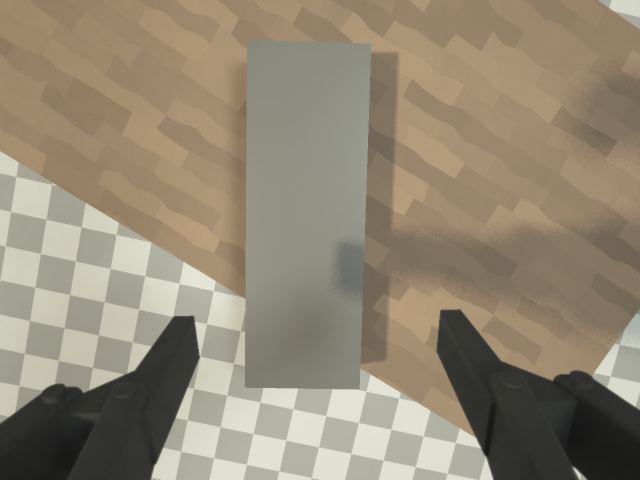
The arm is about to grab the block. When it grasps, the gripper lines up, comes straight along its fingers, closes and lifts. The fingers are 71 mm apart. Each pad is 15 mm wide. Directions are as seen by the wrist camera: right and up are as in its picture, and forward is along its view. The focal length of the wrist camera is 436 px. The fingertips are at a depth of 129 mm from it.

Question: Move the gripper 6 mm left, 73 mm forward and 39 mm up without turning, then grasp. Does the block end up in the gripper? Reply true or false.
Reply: false

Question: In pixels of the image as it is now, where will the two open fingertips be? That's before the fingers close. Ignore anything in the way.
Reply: (228, 218) and (382, 215)

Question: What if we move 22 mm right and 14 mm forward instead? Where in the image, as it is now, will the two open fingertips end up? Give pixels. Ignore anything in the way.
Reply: (277, 327) and (494, 322)

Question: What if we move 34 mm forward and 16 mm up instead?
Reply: (222, 274) and (413, 269)

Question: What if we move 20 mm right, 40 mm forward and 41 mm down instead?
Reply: (278, 419) and (462, 414)

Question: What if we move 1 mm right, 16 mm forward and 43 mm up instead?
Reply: (212, 196) and (427, 192)
